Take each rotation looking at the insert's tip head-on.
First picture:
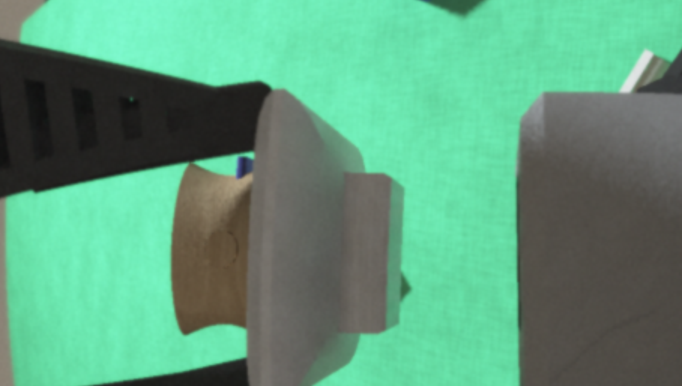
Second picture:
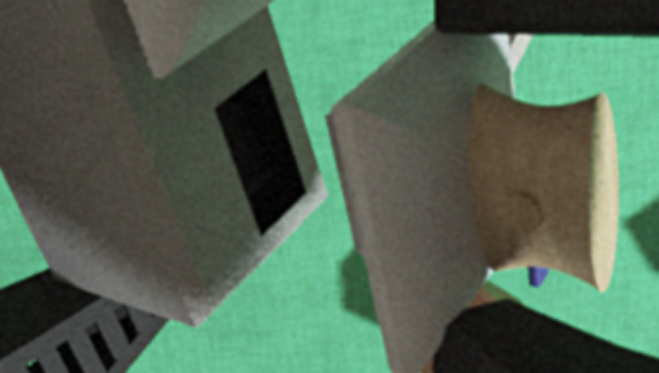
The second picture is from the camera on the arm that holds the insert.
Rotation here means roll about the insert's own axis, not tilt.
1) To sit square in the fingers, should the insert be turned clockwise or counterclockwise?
counterclockwise
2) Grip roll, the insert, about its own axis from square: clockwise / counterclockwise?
clockwise
